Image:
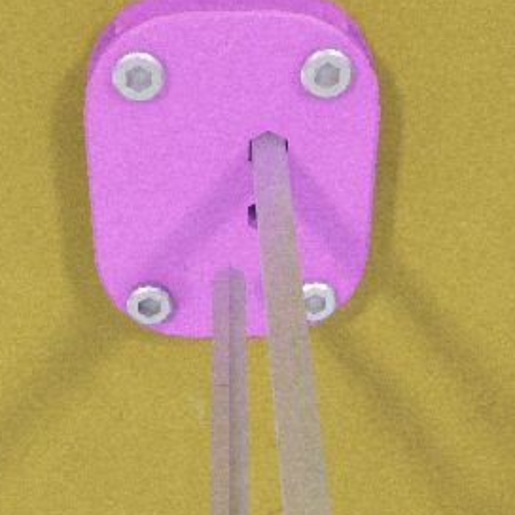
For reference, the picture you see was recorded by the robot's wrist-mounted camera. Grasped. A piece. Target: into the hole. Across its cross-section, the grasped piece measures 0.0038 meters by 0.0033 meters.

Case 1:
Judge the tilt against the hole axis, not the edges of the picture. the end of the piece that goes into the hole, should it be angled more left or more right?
left

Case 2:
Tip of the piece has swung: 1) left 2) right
2

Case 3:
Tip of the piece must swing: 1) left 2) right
1

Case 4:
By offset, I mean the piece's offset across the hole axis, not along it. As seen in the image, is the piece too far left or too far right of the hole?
Too far left

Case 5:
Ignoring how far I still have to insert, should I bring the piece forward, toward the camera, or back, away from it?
I should bring it forward.
